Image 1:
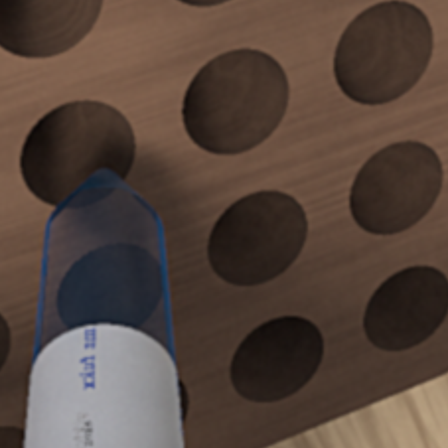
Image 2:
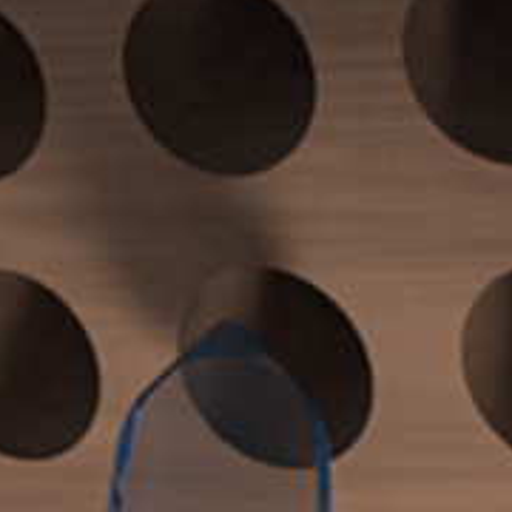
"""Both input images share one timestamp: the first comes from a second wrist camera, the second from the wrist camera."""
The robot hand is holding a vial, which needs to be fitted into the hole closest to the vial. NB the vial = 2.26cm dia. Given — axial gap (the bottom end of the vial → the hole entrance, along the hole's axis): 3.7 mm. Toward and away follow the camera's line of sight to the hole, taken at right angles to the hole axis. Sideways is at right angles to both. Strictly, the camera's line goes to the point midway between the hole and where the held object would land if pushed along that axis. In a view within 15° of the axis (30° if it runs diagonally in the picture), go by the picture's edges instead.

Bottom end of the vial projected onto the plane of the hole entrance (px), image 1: (98, 172)
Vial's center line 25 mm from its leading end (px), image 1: (104, 253)
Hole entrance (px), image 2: (273, 367)
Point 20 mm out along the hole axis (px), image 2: (217, 488)
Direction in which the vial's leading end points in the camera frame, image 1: [0.00, -0.39, 0.92]
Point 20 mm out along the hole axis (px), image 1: (107, 203)
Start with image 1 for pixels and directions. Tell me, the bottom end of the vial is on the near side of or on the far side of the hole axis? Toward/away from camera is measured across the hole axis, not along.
Far side
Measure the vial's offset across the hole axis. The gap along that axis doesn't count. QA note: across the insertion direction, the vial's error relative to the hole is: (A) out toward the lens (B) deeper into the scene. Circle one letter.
B
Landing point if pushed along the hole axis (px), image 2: (239, 323)
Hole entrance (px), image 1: (78, 155)
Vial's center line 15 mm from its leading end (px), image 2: (224, 428)
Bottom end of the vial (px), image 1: (104, 180)
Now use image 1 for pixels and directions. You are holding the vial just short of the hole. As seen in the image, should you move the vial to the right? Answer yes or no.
No
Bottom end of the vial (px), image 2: (229, 342)
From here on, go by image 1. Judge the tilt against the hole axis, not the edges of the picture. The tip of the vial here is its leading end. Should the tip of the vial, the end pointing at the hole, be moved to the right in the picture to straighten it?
No
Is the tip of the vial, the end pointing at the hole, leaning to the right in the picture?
Yes
